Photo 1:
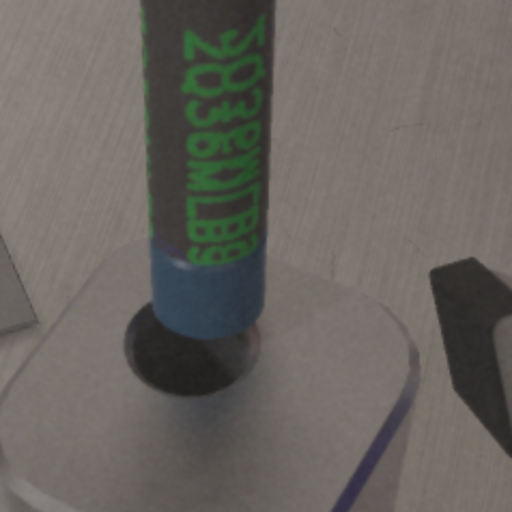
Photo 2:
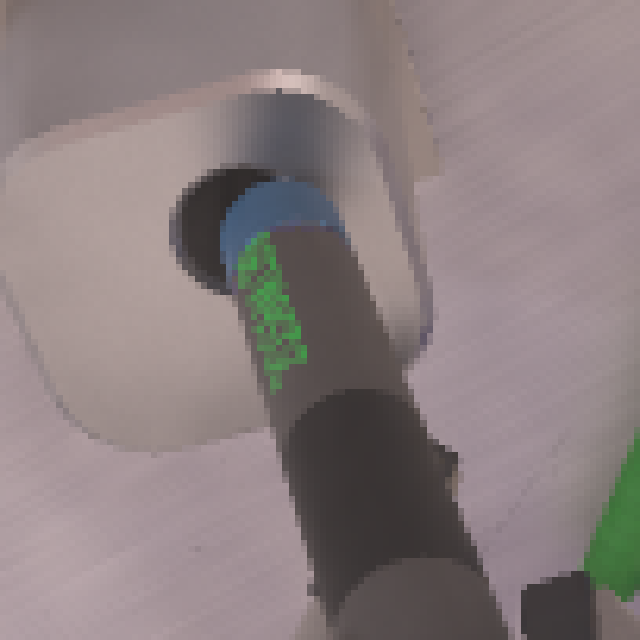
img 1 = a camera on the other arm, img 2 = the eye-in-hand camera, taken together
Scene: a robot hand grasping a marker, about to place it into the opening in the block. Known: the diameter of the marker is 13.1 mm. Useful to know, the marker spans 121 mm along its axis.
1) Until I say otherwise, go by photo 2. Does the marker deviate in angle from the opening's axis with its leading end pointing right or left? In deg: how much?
Left, 6°
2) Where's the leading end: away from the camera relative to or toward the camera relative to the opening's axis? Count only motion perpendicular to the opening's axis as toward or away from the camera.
Toward
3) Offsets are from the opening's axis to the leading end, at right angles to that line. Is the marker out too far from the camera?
No
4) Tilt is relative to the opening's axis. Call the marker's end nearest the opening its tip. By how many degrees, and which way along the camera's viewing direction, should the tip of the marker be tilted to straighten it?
6° toward the camera
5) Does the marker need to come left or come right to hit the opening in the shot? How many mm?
Left, 3.8 mm
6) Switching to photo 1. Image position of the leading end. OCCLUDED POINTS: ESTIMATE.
[208, 305]
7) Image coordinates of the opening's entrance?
[191, 342]
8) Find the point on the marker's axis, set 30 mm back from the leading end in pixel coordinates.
[208, 89]
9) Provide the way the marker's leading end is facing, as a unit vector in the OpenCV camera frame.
[0.08, 0.68, 0.72]
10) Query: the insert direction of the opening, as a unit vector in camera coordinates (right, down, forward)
[0.09, 0.57, 0.81]
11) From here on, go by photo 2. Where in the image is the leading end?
[280, 234]
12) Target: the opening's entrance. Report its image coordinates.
[244, 232]
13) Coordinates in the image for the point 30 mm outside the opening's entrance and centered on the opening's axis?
[252, 387]
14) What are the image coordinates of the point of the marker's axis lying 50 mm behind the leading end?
[359, 462]
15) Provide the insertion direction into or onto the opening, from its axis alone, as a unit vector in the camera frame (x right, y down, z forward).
[-0.11, -0.63, 0.77]
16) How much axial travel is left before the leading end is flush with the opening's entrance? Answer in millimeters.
2.6 mm
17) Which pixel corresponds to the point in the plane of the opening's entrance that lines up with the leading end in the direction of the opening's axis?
[279, 222]
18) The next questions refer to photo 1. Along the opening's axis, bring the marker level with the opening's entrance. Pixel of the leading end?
[208, 319]
